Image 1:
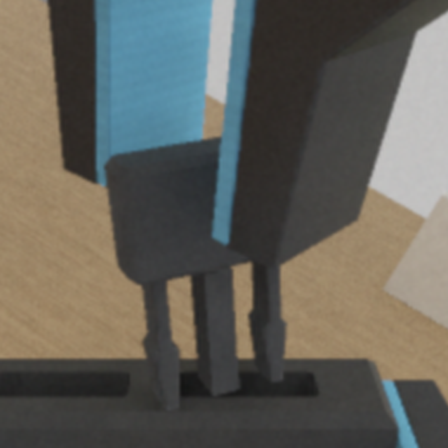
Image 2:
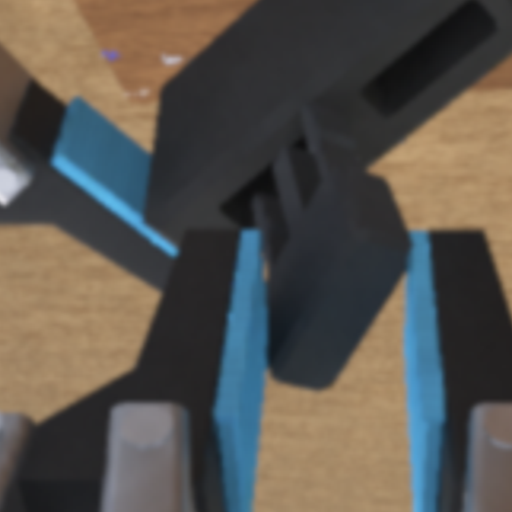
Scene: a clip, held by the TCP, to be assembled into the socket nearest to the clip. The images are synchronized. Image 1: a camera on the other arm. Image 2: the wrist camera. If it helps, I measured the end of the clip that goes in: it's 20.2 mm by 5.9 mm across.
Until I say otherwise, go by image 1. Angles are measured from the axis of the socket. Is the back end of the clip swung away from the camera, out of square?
Yes
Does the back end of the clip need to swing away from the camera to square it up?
No
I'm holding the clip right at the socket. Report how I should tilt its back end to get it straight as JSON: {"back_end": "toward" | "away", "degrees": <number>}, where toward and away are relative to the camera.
{"back_end": "toward", "degrees": 4}
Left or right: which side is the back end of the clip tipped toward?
Left
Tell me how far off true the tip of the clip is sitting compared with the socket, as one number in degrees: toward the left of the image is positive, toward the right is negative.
-5°
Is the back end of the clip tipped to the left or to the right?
left
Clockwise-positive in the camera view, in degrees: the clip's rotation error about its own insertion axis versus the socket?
-21°
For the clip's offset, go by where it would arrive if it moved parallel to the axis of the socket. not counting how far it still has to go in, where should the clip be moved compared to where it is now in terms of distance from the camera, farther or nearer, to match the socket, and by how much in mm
farther, 1.7 mm
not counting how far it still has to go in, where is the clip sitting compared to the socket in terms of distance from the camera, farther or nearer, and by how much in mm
nearer, 1.7 mm
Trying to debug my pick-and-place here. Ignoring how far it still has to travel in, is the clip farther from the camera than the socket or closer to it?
Closer
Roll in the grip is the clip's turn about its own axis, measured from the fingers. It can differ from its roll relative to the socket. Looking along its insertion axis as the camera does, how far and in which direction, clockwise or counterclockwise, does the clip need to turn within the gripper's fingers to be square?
It needs to turn 28° counterclockwise in the fingers.
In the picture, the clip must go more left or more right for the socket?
More right
